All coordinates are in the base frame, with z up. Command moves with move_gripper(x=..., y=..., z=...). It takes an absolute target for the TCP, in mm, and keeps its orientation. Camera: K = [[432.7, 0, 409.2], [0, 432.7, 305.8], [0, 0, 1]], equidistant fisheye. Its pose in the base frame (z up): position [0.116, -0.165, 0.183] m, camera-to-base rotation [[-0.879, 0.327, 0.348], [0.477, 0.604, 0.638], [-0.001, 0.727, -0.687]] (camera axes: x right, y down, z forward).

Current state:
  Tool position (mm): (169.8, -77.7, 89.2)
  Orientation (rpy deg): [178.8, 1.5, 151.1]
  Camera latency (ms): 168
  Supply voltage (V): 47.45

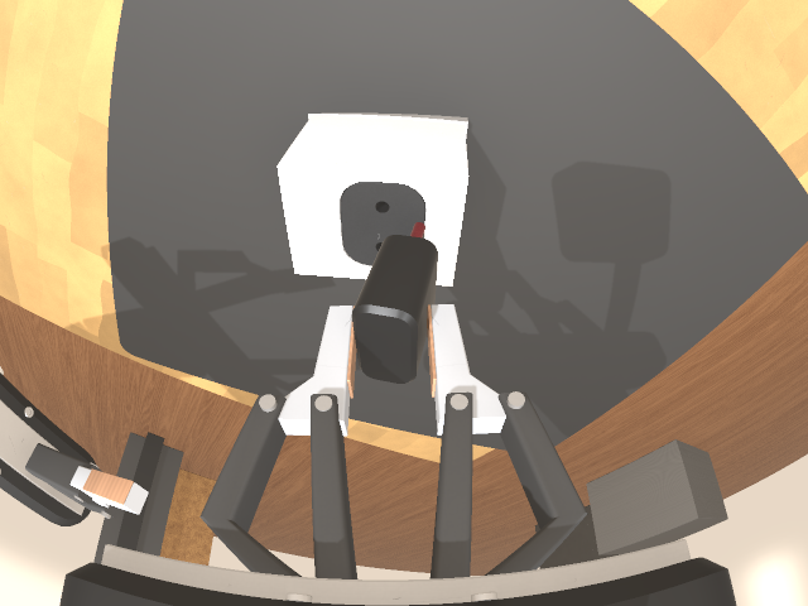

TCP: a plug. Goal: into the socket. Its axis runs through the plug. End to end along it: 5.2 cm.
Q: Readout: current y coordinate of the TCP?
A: -77.7 mm
